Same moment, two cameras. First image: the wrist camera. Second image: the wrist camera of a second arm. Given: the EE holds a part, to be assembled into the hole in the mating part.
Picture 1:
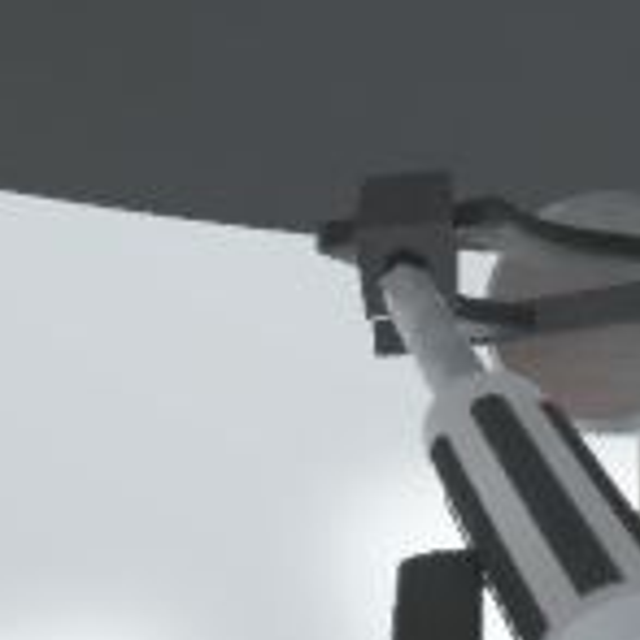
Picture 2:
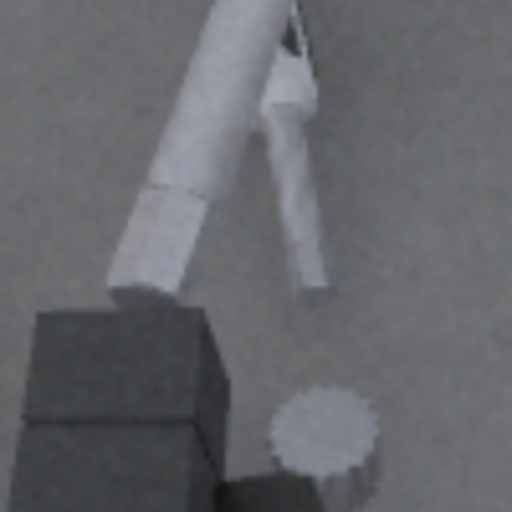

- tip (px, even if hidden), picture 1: (404, 285)
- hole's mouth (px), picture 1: (405, 271)
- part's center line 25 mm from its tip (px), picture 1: (445, 357)
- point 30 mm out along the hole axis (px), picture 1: (393, 364)
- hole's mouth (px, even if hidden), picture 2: (136, 350)
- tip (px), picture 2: (141, 303)
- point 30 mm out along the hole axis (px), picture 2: (163, 71)
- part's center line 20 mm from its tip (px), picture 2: (212, 118)
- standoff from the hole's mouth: 4.5 mm
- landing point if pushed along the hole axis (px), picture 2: (137, 348)
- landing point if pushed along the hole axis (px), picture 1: (405, 272)

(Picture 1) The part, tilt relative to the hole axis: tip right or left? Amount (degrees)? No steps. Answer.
14° left

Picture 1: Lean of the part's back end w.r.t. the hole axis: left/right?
right

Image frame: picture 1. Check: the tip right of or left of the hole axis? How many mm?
0.1 mm right

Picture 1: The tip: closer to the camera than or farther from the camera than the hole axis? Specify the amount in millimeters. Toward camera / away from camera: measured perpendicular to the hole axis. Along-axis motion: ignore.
0.2 mm farther

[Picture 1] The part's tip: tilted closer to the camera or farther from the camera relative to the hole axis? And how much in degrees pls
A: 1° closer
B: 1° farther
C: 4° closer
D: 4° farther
D

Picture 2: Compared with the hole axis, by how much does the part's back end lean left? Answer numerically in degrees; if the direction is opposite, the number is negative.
-14

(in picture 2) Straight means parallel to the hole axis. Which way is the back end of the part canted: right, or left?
It's canted right.
